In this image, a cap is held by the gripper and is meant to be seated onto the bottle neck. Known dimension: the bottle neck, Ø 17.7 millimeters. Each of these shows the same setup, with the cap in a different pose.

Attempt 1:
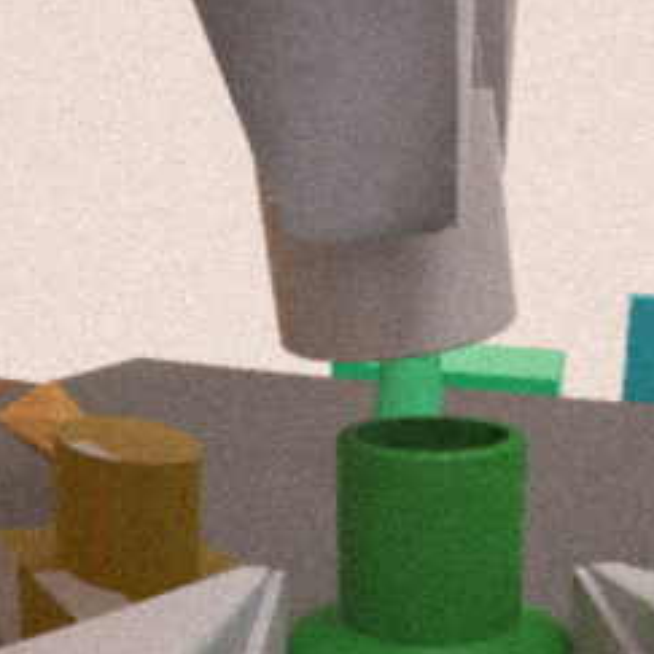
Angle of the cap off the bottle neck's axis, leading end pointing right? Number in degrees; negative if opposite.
+7

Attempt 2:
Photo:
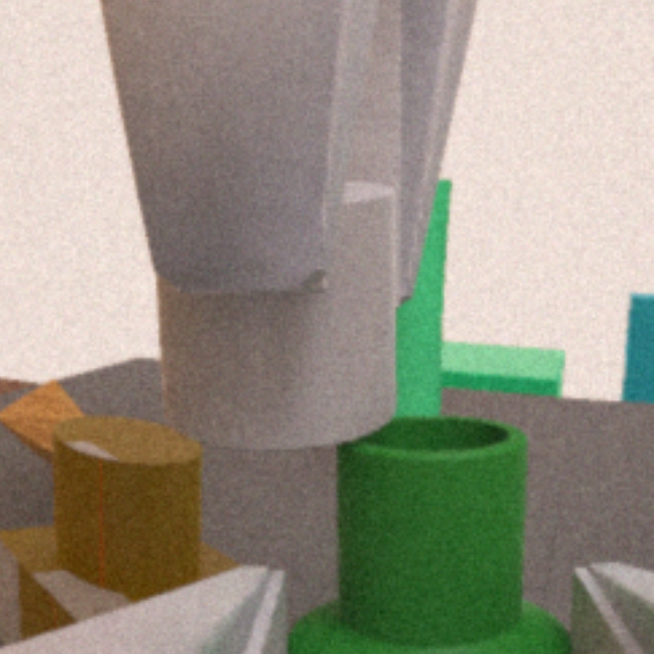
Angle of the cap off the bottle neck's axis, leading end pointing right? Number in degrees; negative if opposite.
+1

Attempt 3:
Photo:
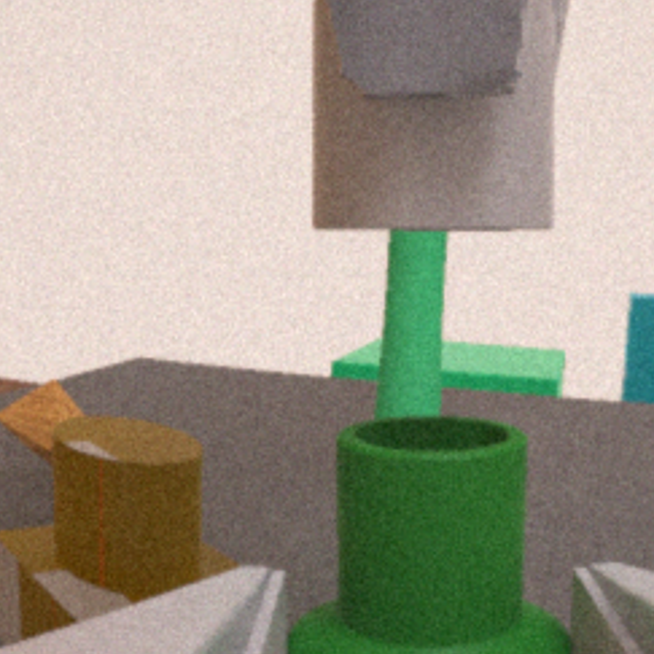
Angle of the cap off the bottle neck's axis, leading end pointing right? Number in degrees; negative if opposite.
0

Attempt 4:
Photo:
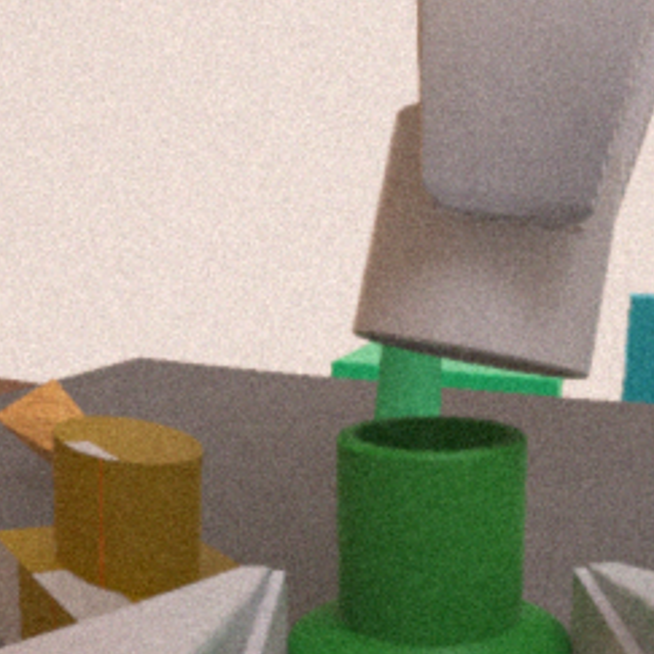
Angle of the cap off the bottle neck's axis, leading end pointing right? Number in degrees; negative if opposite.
-11

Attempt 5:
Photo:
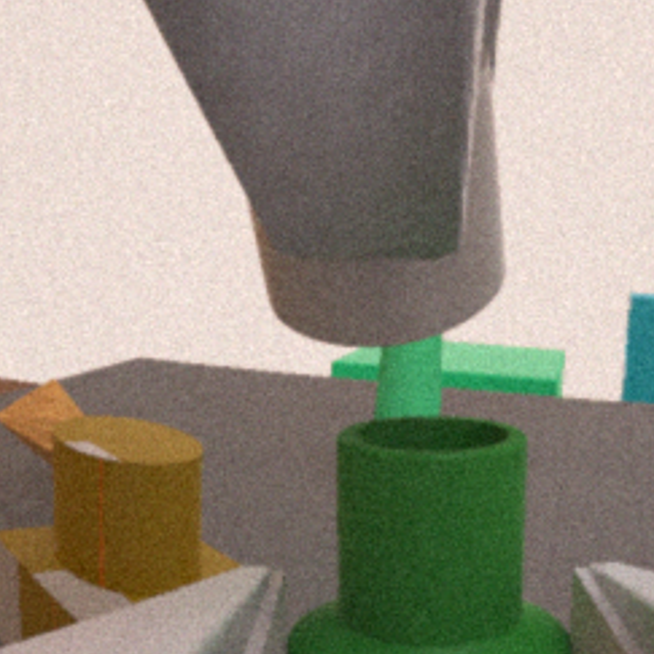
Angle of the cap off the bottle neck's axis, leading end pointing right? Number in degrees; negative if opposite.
+6

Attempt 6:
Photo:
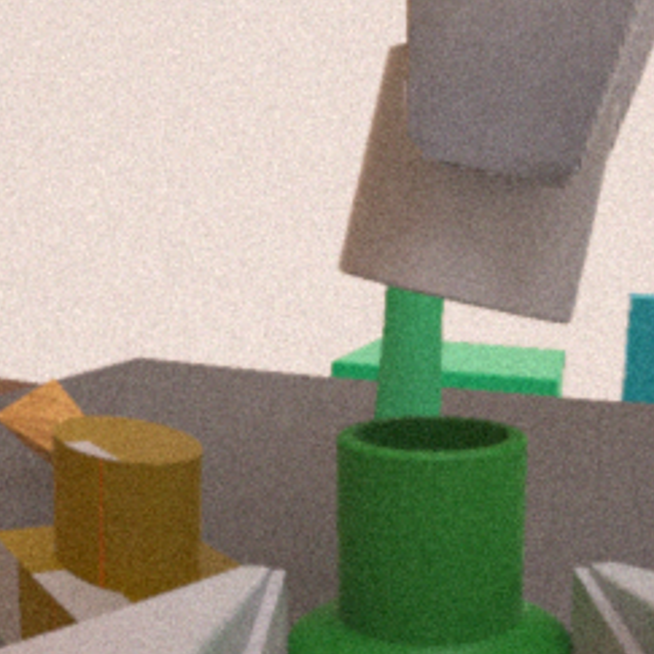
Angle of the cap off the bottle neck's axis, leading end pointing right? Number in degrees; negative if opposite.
-13

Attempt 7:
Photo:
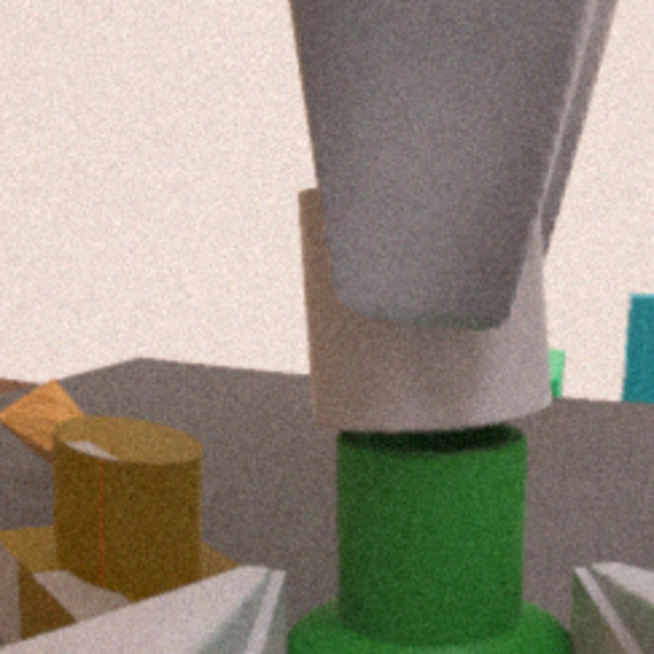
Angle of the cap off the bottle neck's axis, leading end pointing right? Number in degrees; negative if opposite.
+4

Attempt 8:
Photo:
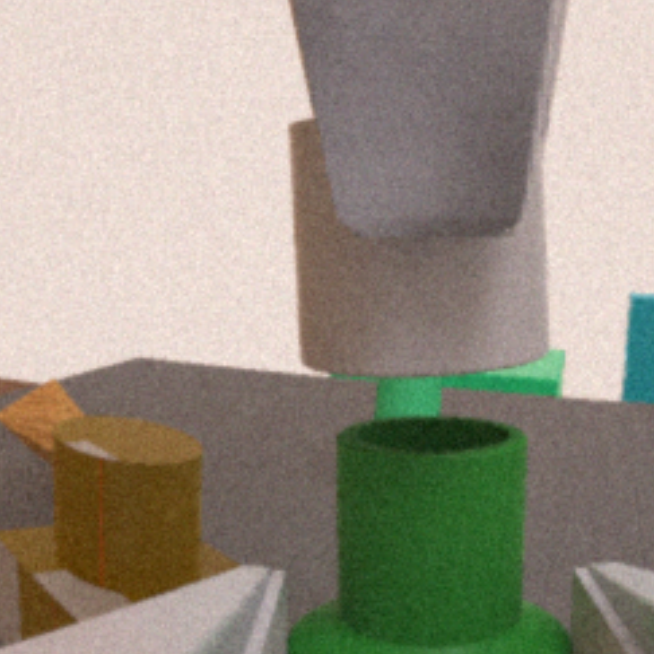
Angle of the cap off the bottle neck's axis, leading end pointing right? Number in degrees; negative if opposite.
+3
